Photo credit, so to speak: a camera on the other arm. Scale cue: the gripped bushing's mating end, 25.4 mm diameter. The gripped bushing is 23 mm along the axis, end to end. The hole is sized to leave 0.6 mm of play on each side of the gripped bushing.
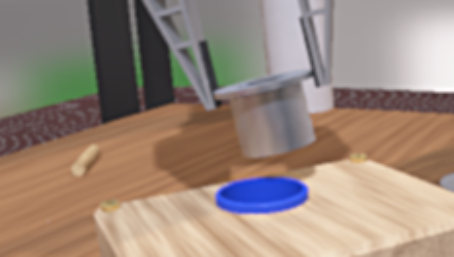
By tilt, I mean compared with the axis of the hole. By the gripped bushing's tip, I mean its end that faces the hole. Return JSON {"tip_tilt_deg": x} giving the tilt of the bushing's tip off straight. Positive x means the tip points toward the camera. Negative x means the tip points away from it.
{"tip_tilt_deg": 3}
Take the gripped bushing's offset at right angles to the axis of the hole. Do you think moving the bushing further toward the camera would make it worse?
No
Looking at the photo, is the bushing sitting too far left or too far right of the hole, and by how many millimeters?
Too far right, 6.7 mm
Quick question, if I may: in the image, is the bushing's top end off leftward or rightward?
It is off 9° leftward.
